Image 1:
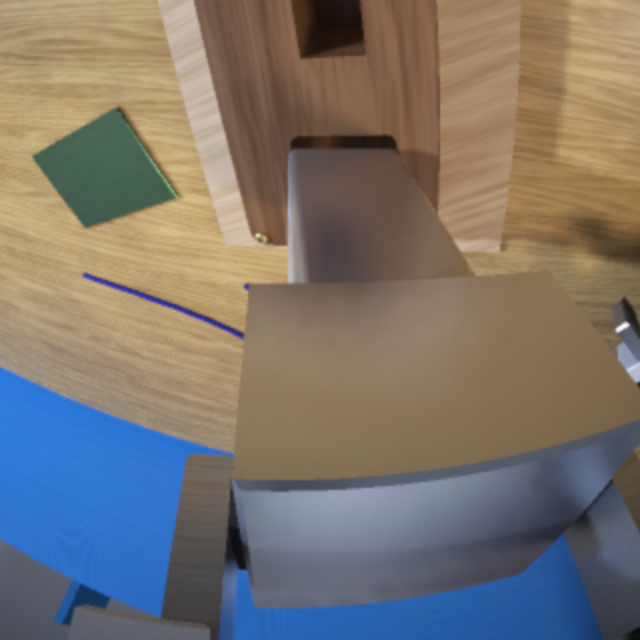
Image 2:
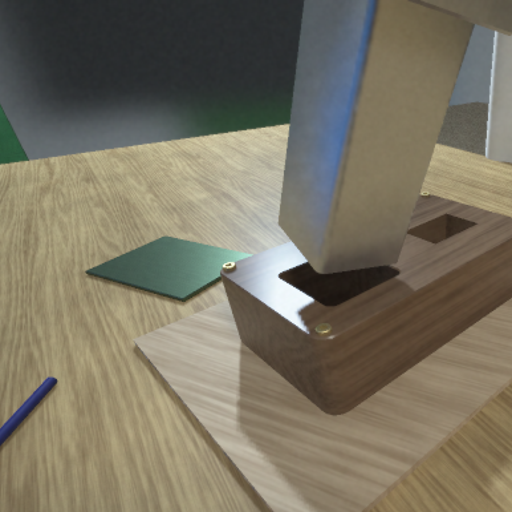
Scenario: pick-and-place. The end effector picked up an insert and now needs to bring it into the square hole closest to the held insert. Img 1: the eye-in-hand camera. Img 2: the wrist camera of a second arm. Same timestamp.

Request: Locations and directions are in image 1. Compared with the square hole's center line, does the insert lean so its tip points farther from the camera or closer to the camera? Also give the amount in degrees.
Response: 14 deg farther
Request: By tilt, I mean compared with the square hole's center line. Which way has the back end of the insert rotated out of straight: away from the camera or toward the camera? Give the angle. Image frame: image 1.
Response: Toward the camera, 14°
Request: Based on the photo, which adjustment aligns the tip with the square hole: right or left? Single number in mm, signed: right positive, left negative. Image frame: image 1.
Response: 0.5
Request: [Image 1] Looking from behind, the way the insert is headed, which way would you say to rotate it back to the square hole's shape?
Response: Counterclockwise.
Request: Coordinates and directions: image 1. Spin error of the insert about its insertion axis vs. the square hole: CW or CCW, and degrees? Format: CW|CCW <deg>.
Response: CW 8
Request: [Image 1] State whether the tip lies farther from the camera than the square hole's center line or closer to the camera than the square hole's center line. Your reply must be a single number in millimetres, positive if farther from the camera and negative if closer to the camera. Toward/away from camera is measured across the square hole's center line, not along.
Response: -1.7
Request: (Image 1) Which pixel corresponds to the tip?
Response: [341, 199]
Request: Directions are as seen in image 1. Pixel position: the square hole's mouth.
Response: [347, 181]
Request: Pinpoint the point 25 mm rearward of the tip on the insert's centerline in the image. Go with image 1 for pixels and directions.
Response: [350, 232]
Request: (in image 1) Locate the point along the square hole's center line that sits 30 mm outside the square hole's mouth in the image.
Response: [336, 228]
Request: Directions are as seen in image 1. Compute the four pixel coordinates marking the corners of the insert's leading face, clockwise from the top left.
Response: [288, 148], [398, 148], [388, 244], [287, 246]
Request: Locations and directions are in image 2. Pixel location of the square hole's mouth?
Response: [339, 273]
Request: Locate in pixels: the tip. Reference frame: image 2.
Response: [338, 242]
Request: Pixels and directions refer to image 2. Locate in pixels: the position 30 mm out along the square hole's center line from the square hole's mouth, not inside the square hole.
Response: [331, 210]
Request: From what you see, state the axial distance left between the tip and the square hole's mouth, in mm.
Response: 14.9
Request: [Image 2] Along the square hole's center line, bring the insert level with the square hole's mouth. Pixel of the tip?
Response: [342, 271]
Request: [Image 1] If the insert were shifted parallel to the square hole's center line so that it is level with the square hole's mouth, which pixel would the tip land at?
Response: [346, 177]
